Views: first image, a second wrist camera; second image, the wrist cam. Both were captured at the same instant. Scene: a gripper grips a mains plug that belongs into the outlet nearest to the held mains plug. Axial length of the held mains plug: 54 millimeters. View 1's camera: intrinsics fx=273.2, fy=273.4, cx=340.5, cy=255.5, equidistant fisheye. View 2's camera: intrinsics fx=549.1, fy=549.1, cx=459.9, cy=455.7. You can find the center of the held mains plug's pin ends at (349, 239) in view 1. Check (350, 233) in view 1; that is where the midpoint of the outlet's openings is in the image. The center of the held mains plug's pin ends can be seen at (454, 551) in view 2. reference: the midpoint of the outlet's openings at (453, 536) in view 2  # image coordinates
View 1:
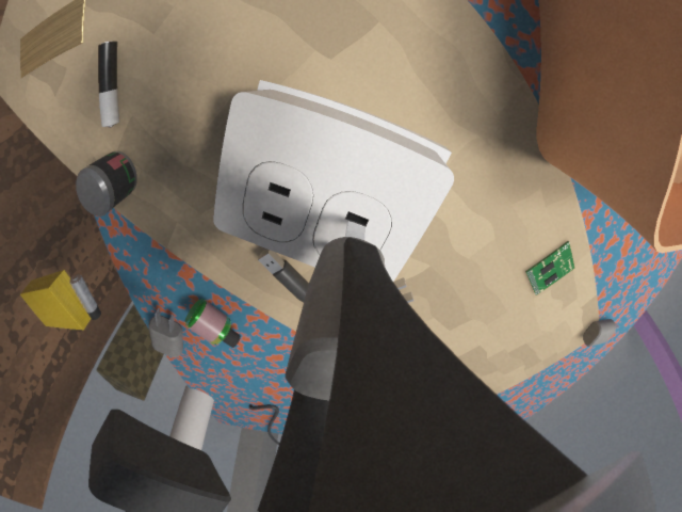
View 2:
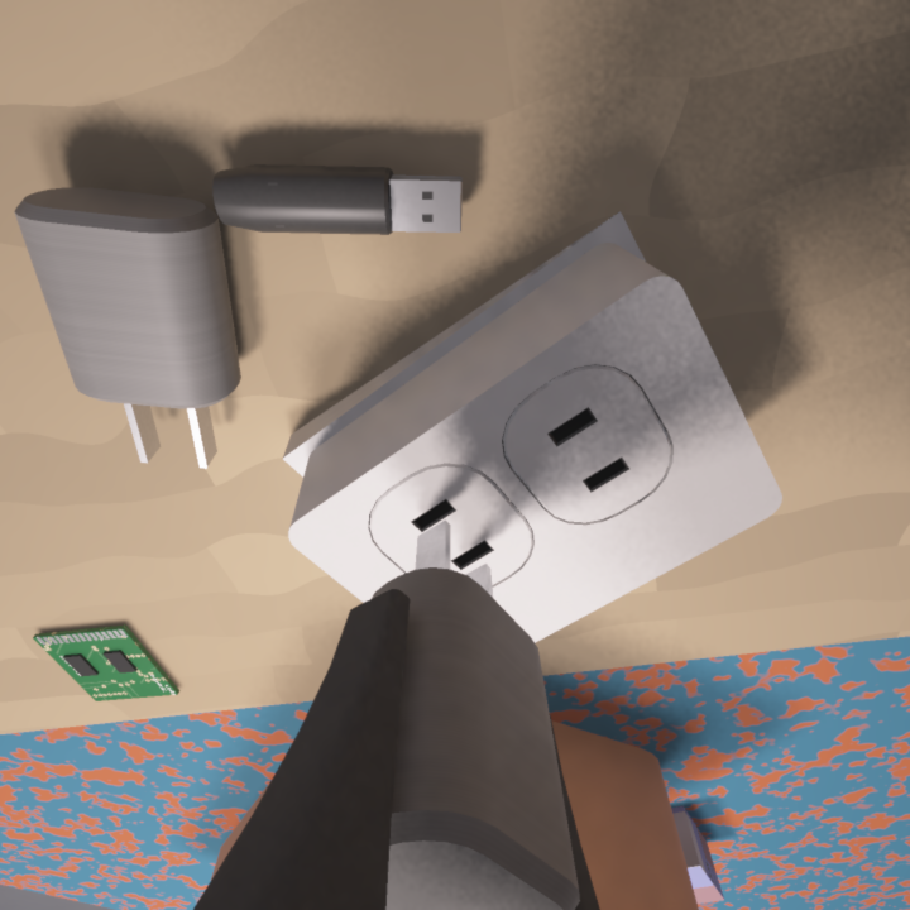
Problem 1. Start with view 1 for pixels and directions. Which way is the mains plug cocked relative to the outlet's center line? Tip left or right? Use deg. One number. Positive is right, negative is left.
-2
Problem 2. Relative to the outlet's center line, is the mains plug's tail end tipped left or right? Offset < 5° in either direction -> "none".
none
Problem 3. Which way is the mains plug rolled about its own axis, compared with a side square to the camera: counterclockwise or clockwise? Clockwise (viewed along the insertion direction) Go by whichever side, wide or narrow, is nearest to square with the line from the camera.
clockwise
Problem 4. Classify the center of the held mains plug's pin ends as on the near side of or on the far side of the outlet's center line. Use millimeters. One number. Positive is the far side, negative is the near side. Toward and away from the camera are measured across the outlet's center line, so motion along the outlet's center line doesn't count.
0
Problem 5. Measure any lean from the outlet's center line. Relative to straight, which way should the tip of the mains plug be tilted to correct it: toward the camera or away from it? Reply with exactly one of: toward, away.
away
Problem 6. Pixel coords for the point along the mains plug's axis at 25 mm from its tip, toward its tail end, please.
(342, 289)
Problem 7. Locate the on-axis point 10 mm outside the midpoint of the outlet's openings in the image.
(347, 247)
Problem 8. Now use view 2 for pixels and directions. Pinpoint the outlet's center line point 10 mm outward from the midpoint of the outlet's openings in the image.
(458, 573)
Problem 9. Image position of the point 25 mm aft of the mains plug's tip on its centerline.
(456, 665)
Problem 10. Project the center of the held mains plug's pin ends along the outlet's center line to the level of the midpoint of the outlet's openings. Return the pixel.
(453, 536)
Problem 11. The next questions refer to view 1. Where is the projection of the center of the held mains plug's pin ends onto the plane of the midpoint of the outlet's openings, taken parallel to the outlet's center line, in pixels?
(351, 233)
